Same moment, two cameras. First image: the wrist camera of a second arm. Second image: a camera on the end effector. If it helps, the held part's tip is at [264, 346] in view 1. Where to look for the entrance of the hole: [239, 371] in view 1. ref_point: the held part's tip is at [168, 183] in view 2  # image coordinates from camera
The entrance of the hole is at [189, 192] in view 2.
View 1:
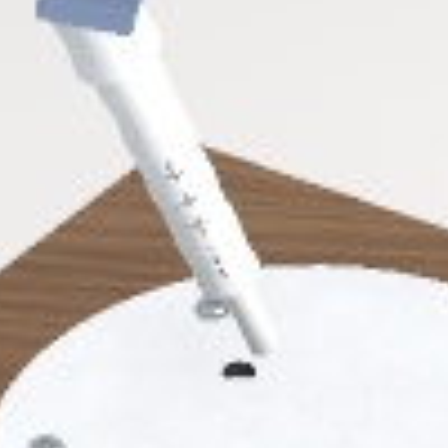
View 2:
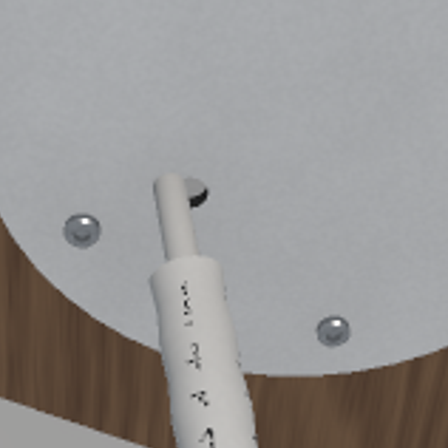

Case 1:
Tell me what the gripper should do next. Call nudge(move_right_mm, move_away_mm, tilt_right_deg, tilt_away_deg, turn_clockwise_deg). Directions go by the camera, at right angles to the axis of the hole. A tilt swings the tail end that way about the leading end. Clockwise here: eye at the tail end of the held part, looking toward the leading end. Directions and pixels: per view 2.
nudge(2.3, 2.9, -8, -19, 0)
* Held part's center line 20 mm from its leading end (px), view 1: [205, 228]
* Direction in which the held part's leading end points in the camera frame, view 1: [0.40, 0.68, 0.61]
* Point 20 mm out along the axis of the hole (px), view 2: [193, 308]
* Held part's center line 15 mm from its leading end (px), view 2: [190, 300]
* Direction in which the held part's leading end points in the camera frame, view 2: [-0.20, -0.75, 0.63]
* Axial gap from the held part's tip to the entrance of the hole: 2 mm
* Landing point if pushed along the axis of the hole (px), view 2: [168, 171]
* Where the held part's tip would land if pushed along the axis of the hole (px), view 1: [264, 361]

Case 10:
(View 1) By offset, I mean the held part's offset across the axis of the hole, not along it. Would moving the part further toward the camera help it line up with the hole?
Yes

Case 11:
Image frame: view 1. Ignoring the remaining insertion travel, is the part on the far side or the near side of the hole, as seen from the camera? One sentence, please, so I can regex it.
It is on the far side.

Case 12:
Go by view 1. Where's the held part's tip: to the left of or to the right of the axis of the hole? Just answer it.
Right

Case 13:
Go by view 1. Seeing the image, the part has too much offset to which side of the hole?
The right
